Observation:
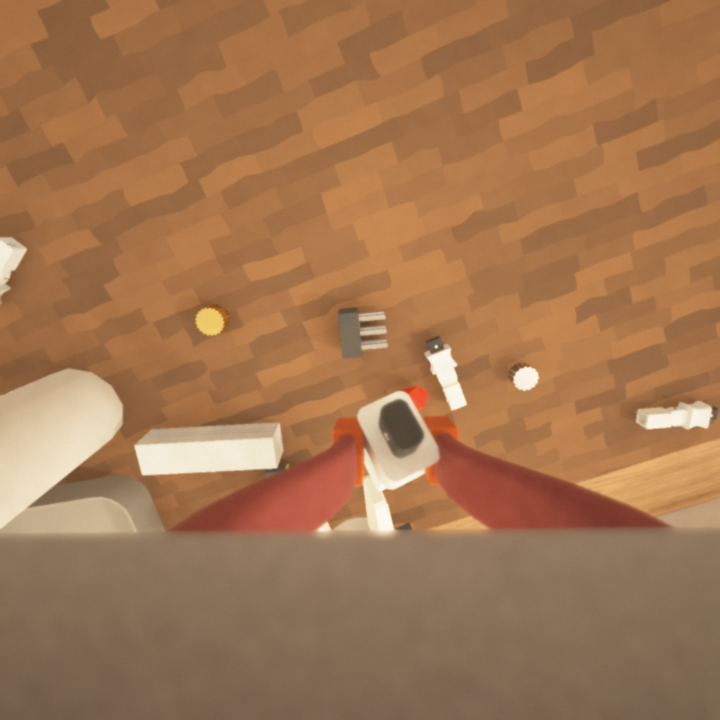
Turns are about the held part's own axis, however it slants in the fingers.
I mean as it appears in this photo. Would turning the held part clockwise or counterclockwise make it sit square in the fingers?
Clockwise
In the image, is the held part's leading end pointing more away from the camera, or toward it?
Away
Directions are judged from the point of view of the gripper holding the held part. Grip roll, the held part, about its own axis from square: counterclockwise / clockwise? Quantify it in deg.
Counterclockwise, 26 deg
